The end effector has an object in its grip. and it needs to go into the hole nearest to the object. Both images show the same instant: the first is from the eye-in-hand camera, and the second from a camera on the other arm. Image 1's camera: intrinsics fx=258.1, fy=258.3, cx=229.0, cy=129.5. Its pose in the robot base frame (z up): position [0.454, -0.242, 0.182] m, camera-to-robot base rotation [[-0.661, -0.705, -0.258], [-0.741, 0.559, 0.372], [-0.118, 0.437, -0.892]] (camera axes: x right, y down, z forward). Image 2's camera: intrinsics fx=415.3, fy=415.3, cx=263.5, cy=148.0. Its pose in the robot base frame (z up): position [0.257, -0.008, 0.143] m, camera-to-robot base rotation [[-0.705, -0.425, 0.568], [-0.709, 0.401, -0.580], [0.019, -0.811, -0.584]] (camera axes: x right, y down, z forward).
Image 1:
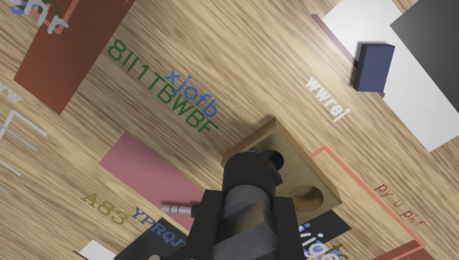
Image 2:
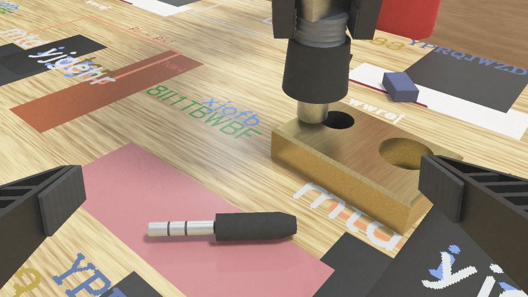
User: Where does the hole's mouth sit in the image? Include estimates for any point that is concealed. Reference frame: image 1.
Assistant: (270, 161)

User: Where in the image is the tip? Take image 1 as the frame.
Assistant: (250, 159)

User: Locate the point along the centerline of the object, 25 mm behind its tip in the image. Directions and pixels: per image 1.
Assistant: (249, 180)

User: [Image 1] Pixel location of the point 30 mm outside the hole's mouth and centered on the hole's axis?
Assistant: (271, 187)

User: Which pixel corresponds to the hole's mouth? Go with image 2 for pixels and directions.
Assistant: (336, 119)

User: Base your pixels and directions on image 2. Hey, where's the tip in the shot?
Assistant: (311, 115)

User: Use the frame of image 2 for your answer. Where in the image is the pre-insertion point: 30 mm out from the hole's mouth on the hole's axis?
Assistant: (343, 71)

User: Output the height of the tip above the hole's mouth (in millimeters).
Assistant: 2.0

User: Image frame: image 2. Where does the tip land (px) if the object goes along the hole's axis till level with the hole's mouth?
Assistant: (311, 118)

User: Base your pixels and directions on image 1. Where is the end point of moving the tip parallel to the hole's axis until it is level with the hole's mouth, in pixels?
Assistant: (251, 158)

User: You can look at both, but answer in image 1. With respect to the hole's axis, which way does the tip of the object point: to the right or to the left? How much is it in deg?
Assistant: 0.0°

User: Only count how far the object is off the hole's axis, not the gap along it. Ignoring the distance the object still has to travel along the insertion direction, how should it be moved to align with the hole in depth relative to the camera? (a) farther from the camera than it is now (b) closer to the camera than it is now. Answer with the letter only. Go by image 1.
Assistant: a

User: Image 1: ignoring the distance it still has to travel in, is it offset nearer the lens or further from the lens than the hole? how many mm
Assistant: nearer the lens, 2.0 mm

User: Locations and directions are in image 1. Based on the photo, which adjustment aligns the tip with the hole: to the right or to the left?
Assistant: right

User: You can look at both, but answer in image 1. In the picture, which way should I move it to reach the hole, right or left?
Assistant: right
